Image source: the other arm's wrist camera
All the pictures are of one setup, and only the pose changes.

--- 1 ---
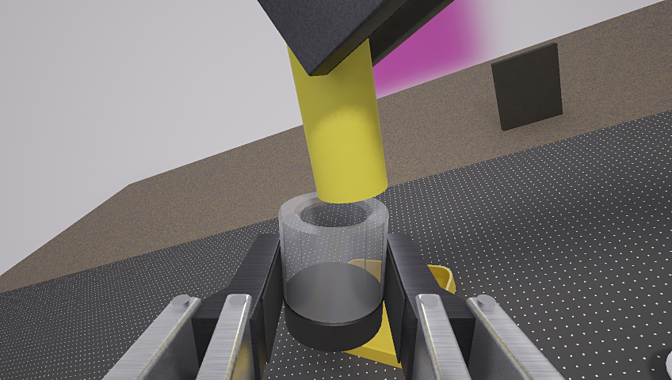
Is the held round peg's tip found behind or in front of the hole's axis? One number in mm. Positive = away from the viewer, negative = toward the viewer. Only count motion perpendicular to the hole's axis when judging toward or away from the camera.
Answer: -2.5
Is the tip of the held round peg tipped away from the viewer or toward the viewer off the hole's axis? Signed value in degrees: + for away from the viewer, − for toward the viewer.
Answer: -0.6
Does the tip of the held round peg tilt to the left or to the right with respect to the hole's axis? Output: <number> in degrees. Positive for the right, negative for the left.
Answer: 10.1
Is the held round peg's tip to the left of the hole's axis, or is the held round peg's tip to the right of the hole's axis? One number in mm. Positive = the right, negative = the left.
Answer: 6.6
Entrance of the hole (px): (333, 209)

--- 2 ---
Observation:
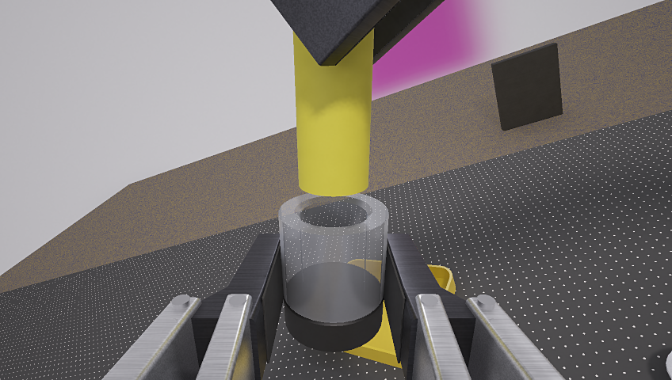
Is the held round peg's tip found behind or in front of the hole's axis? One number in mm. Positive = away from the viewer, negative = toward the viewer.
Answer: 0.0
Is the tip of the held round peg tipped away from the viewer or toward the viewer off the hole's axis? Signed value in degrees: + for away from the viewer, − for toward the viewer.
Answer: 0.0
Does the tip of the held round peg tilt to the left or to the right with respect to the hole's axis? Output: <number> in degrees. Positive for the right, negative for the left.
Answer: 0.0
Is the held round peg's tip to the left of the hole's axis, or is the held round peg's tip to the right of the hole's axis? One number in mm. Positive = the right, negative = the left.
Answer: 0.0
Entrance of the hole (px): (333, 209)

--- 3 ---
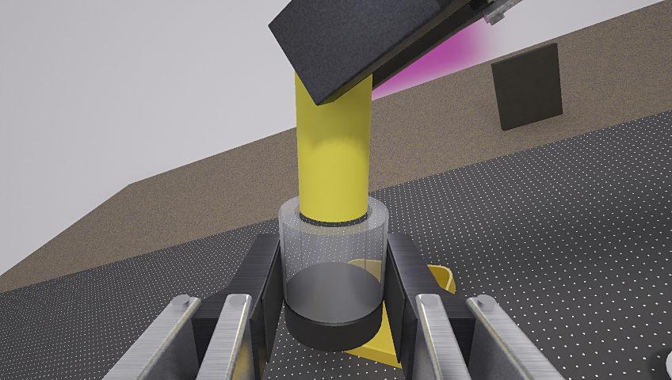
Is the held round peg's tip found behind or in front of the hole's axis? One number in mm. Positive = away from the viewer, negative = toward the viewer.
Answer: 0.0
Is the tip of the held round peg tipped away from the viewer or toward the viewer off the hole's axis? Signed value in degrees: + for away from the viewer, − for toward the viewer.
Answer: 0.0
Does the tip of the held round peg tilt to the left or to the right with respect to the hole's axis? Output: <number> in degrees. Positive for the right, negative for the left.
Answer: 0.0
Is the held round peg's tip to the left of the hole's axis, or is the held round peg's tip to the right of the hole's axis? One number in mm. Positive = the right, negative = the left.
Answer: 0.0
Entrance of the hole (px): (333, 209)

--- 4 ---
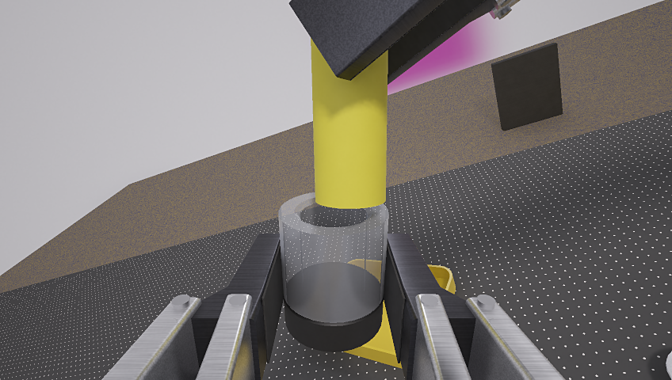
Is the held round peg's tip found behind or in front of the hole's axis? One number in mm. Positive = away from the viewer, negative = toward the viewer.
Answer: -2.8
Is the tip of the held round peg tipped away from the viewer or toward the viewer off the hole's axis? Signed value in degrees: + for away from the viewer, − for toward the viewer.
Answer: -8.3
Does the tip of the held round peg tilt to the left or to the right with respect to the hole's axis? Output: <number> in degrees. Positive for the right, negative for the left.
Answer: 1.2
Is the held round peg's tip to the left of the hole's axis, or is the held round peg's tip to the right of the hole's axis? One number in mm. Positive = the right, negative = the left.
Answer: 5.9
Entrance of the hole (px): (333, 209)

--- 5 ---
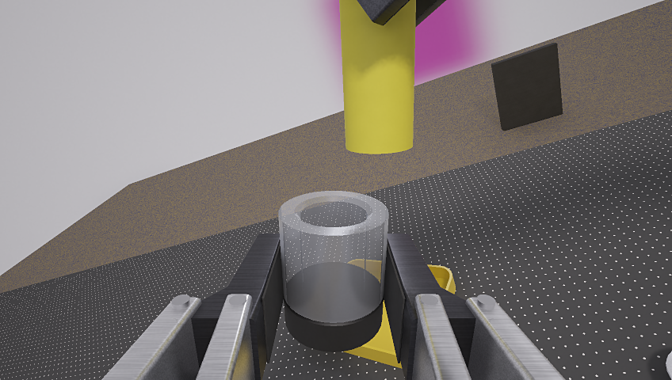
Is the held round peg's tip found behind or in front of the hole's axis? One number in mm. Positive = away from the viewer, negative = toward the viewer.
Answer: 11.2
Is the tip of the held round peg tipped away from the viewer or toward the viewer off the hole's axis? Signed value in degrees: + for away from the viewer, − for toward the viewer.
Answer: -0.9
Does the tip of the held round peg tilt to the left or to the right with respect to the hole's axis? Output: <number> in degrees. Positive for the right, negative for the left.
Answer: 3.2
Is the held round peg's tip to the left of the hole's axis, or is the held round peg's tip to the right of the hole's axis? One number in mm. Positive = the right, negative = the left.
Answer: 15.9
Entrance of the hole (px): (333, 209)

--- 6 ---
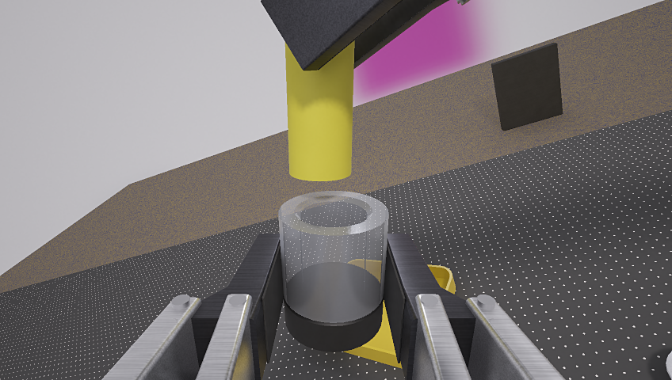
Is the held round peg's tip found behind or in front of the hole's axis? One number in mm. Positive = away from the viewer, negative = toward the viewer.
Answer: 15.7
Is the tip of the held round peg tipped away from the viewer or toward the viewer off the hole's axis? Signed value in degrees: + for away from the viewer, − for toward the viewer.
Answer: -2.0
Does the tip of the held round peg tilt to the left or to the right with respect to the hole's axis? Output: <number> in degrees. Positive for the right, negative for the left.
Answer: -0.5
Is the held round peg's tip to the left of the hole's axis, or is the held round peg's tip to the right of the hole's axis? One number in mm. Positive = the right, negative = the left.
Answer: -4.8
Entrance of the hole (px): (333, 209)

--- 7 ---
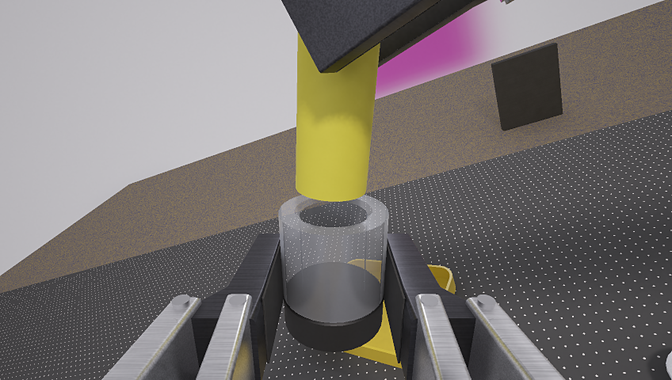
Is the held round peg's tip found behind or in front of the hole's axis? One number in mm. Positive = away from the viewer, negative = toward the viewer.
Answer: -2.1
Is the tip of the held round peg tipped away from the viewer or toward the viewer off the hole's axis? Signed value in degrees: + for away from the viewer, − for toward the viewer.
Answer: 1.3
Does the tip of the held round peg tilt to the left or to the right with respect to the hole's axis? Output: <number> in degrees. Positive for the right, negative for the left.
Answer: -3.0
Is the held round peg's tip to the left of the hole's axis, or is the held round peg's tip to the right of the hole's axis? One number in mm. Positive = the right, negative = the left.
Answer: -0.9
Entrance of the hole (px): (333, 209)

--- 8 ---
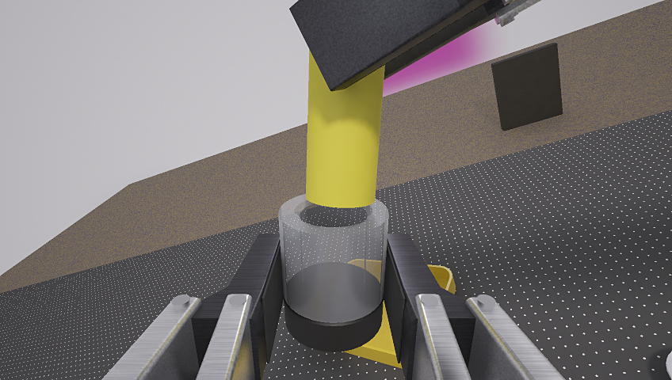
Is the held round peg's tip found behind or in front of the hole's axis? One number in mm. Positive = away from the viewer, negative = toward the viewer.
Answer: -1.1
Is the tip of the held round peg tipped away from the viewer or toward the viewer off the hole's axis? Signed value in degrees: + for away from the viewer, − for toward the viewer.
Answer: -6.4
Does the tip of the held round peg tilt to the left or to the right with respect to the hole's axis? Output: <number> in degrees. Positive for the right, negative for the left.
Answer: -2.3
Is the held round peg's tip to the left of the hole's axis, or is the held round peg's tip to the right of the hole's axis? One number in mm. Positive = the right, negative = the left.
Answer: 2.4
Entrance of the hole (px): (333, 209)
